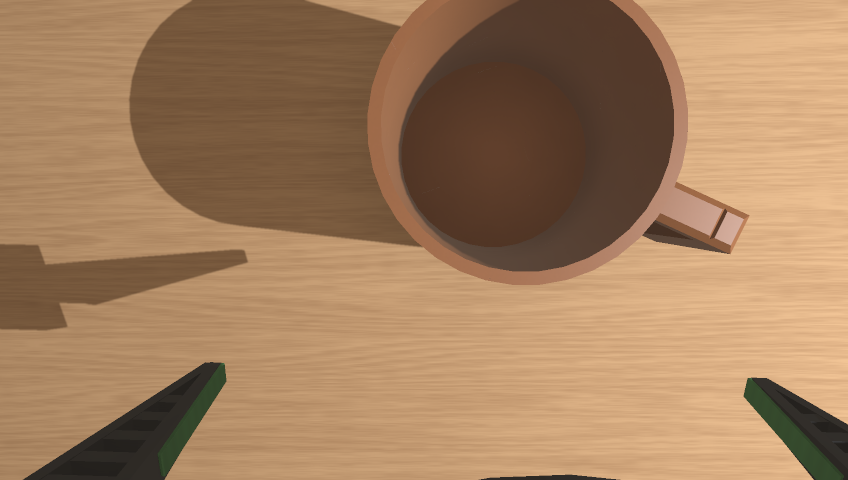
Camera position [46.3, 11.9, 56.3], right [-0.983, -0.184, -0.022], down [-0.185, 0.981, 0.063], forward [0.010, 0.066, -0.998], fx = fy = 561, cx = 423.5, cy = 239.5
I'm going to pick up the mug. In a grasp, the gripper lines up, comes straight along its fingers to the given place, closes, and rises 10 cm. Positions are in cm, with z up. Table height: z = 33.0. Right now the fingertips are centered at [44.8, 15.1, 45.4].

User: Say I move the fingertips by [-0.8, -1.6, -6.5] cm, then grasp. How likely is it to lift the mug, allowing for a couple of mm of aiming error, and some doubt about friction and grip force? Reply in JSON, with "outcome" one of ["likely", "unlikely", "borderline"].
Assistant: {"outcome": "unlikely"}

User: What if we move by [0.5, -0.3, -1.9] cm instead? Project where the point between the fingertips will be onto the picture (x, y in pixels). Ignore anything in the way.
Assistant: [455, 338]
